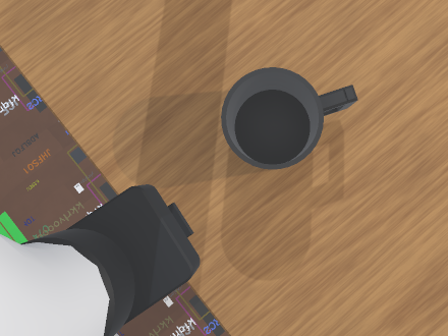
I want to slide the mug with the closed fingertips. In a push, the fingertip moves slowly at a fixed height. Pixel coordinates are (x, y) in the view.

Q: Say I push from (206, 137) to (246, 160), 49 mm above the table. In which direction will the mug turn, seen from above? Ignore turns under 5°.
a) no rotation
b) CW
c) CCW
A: c
